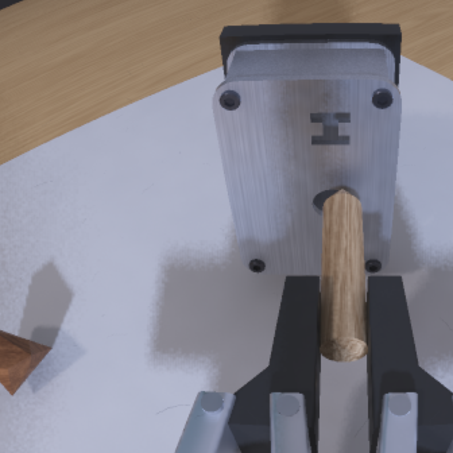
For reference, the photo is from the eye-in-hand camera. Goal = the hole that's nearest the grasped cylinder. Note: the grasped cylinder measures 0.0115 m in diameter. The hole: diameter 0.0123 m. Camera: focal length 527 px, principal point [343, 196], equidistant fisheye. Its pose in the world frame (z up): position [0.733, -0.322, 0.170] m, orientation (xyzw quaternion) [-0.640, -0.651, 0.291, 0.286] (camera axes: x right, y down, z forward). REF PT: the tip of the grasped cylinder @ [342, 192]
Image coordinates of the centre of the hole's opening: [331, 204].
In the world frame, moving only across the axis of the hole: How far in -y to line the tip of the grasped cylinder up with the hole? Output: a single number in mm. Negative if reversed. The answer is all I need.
3.2
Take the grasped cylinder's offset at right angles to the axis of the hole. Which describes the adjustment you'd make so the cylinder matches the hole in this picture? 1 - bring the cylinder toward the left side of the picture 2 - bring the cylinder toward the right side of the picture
1
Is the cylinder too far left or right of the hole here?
right
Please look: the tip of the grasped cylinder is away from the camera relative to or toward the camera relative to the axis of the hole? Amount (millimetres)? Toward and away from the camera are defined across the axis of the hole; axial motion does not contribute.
Toward, 5.1 mm
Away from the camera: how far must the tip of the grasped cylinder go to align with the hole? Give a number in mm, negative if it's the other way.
5.1
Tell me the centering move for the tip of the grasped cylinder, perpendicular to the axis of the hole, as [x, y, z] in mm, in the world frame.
[0.1, -3.2, -5.1]
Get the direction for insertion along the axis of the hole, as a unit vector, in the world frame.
[-1.00, -0.02, 0.00]
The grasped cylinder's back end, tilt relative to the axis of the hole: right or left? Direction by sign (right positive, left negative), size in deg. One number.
0.4
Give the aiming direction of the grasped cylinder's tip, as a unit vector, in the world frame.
[-1.00, -0.03, 0.00]
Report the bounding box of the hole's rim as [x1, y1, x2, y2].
[312, 189, 351, 218]
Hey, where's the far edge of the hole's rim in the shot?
[331, 218]
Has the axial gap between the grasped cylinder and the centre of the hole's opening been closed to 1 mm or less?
Yes
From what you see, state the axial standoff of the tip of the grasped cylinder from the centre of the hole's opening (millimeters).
0.2 mm
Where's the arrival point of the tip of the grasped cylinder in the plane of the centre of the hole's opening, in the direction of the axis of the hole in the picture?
[342, 192]
